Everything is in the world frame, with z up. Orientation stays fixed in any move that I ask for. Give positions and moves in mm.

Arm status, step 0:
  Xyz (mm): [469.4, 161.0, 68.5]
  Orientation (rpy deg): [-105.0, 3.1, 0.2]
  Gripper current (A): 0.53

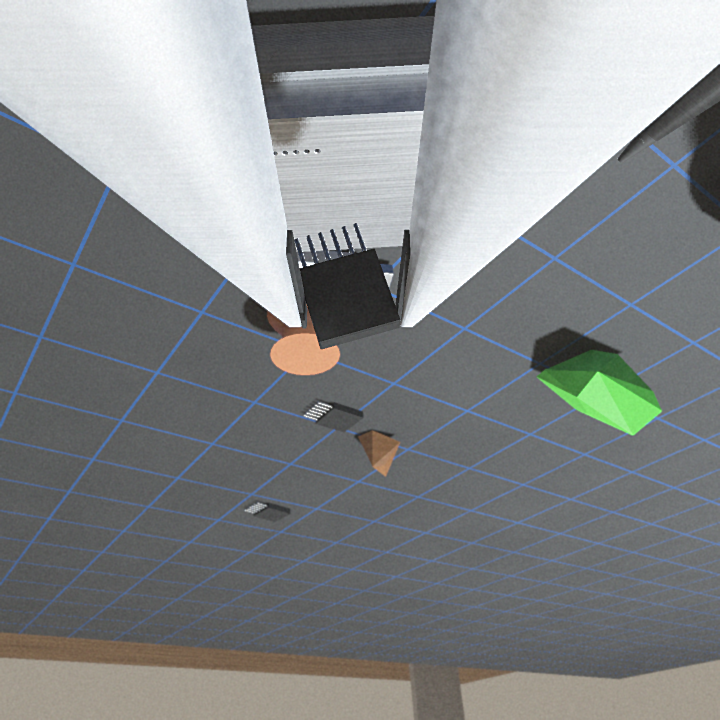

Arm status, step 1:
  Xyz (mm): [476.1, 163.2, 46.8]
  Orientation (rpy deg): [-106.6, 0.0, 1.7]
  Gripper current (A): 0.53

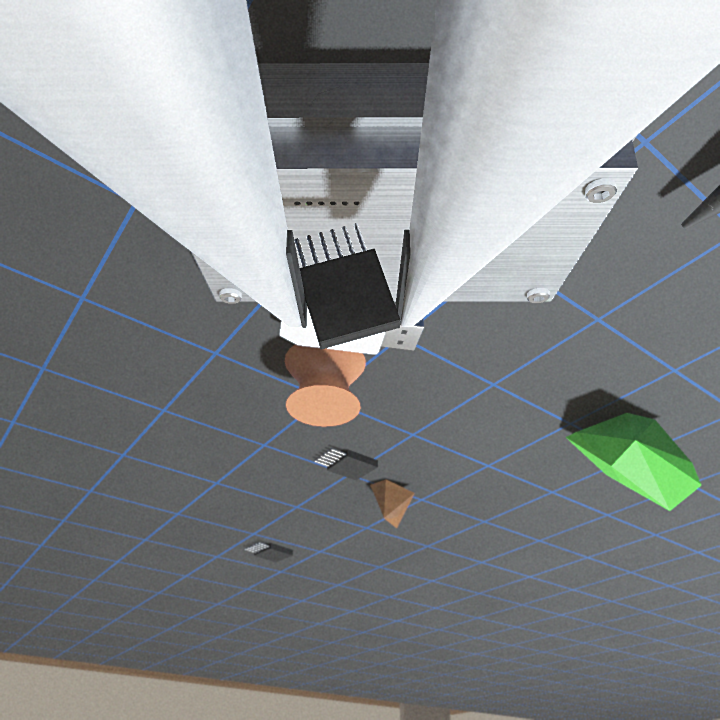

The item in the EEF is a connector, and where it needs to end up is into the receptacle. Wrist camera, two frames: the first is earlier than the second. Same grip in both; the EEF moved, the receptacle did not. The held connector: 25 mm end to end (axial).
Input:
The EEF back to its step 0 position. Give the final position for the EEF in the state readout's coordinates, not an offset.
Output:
[469.4, 161.0, 68.5]

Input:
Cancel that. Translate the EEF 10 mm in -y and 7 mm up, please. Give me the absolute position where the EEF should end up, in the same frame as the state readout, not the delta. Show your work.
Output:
Now at [476.1, 163.2, 46.8]
Move by [0.0, -10.0, 7.0]
x: 476.1 + 0.0 = 476.1
y: 163.2 - 10.0 = 153.2
z: 46.8 + 7.0 = 53.8
=> [476.1, 153.2, 53.8]
